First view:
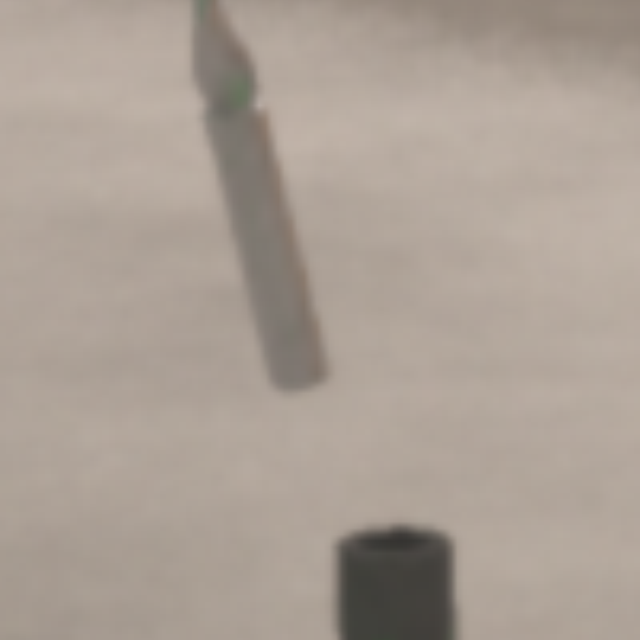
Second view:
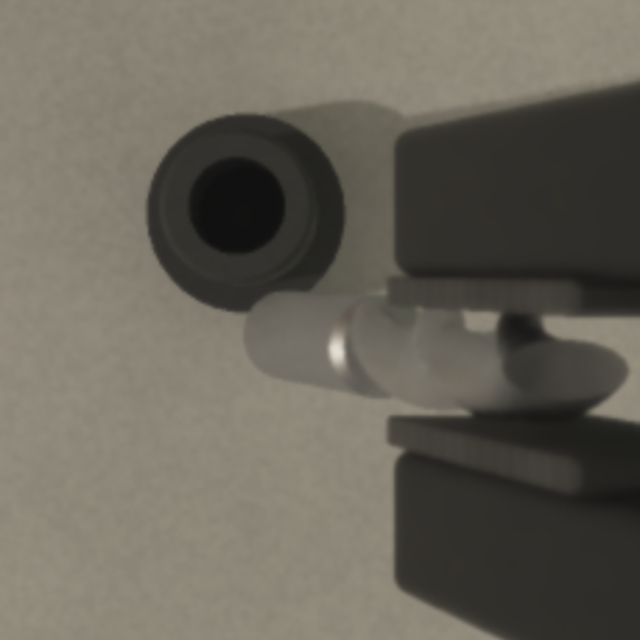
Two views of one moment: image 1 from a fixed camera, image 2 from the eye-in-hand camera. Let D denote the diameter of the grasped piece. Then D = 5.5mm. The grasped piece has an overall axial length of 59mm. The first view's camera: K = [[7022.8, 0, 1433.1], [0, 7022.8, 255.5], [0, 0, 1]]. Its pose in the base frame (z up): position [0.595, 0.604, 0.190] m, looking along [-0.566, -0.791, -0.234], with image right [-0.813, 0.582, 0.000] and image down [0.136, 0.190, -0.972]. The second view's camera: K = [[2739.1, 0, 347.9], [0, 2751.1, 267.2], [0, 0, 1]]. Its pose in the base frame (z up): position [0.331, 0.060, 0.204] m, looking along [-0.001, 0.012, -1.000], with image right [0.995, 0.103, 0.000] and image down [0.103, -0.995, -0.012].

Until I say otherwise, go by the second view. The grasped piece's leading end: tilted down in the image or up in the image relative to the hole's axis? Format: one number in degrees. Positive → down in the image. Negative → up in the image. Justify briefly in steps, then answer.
Leading end at (284, 334)
50 mm back along its center line: (504, 361)
If it were straight, that would be at (258, 349)
The difference has a component of 13.0 px down in the image
At about 22.78 px/mm, that's 13.0 / 22.78 = 0.6 mm
Its rear end leans asin(0.6 / 50) = 1° that way, so its leading end points up in the image
Answer: -1
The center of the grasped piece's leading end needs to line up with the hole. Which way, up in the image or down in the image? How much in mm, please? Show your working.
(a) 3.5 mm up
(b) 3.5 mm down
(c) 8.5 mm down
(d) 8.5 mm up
Leading end at (284, 334), hole at (236, 205)
Gap along the axis ≈ 13.4 mm
Pushed straight in, it lands at (289, 332)
Its miss has a component of 126.6 px down in the image
Scale that way ≈ 14.98 px/mm
Offset = 126.6 / 14.98 = 8.5 mm
Answer: d
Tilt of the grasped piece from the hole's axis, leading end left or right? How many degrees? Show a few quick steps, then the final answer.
Leading end at (284, 334)
50 mm back along its center line: (504, 361)
If it were straight, that would be at (258, 349)
The difference has a component of 246.4 px right
At about 22.67 px/mm, that's 246.4 / 22.67 = 10.9 mm
Its rear end leans asin(10.9 / 50) = 13° that way, so its leading end points left
Answer: 13° left
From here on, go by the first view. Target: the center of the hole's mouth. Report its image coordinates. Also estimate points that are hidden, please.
(394, 540)
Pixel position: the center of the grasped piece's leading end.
(301, 382)
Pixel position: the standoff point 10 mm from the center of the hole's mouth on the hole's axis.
(390, 431)
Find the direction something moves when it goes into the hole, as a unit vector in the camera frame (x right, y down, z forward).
[0.00, 0.97, 0.23]
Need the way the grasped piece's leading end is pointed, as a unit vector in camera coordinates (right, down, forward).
[0.17, 0.92, 0.36]
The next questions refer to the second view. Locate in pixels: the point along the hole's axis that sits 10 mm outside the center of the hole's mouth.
(230, 200)
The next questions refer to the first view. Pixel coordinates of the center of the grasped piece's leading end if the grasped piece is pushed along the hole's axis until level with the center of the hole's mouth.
(307, 528)
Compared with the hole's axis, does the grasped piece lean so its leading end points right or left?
Right
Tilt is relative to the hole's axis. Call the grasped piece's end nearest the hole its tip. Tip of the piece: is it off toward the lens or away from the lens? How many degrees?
Away from the lens, 6°
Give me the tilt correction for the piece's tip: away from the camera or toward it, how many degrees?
Toward the camera, 6°
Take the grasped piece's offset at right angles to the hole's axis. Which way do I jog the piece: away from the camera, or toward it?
toward
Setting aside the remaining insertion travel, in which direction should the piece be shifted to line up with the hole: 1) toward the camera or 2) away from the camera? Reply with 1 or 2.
1
